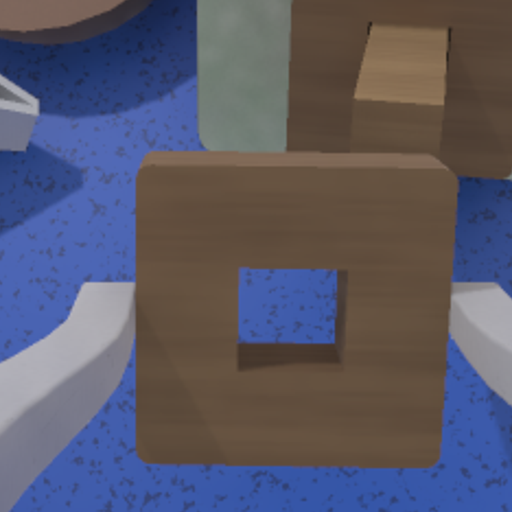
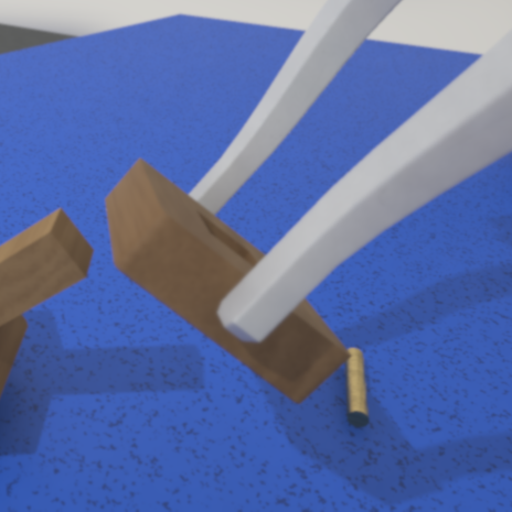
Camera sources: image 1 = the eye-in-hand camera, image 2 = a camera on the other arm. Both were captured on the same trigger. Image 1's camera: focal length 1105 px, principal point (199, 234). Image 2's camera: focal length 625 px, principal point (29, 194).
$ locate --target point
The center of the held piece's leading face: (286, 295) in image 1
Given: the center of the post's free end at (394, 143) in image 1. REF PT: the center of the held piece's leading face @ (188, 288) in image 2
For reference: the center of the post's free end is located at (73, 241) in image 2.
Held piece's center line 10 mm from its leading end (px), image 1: (291, 316)
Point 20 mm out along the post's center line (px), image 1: (386, 202)
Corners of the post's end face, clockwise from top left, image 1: (353, 98), (444, 105), (435, 186), (347, 179)
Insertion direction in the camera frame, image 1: [0.21, -0.47, 0.86]
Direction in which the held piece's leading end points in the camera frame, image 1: [0.01, -0.23, 0.97]
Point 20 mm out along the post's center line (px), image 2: (148, 196)
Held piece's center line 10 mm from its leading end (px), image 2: (223, 251)
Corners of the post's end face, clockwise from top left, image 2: (61, 207), (94, 249), (86, 277), (50, 231)
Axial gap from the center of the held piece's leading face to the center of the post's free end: 19 mm
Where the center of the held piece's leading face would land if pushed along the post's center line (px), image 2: (110, 328)
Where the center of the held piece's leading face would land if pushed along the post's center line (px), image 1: (303, 233)
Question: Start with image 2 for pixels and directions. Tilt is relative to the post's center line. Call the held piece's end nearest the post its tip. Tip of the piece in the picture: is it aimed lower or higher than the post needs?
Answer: lower
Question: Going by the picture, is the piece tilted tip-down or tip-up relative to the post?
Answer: tip-down
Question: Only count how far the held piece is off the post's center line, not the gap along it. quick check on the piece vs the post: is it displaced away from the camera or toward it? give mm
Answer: toward the camera, 6 mm
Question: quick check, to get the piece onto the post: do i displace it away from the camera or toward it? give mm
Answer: away from the camera, 6 mm
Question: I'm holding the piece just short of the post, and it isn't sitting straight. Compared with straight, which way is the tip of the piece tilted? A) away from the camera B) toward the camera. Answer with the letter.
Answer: B
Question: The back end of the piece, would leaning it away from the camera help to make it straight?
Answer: No
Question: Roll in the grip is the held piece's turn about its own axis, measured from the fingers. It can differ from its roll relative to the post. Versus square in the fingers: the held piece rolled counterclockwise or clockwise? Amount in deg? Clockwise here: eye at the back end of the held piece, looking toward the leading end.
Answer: 1° clockwise
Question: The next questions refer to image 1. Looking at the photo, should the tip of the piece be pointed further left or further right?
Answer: It should be pointed further right.
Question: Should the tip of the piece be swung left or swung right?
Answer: It should be swung right.
